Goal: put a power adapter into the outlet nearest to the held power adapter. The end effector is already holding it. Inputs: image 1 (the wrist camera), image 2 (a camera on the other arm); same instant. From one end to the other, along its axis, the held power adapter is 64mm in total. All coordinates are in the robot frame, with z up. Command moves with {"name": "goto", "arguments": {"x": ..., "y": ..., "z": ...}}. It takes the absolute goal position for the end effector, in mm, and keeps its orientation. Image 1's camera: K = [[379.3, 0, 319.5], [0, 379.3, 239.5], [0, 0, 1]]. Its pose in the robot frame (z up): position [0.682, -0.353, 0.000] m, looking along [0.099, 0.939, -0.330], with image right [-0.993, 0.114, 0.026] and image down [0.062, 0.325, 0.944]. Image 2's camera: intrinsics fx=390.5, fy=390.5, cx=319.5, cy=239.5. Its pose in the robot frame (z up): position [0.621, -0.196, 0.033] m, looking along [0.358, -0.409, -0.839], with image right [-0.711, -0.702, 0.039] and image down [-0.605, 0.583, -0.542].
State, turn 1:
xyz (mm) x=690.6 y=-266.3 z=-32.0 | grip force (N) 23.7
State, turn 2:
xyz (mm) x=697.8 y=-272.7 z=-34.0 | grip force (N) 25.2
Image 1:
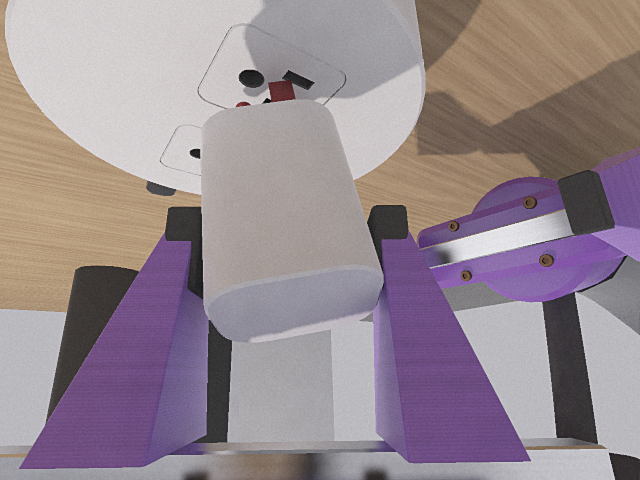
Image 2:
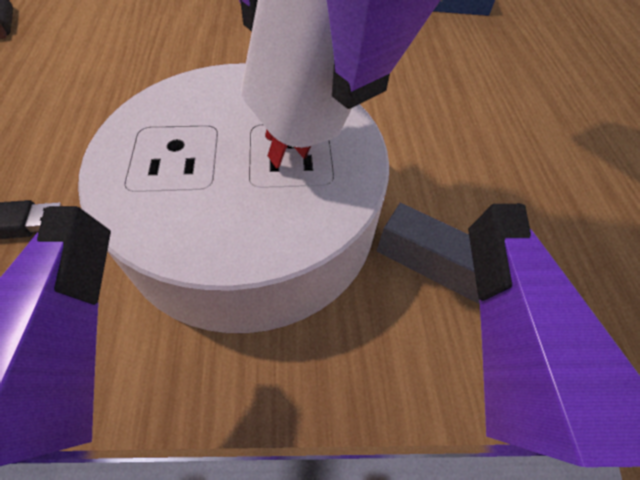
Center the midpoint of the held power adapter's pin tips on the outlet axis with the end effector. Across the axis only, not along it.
{"name": "goto", "arguments": {"x": 695.1, "y": -276.0, "z": -34.0}}

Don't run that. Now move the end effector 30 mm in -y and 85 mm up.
{"name": "goto", "arguments": {"x": 697.8, "y": -302.7, "z": 51.0}}

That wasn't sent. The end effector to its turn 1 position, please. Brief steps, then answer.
Now at x=697.8 y=-272.7 z=-34.0
Move by x=-7.2 y=6.4 z=2.0
x: 697.8 - 7.2 = 690.6
y: -272.7 + 6.4 = -266.3
z: -34.0 + 2.0 = -32.0
Answer: {"name": "goto", "arguments": {"x": 690.6, "y": -266.3, "z": -32.0}}
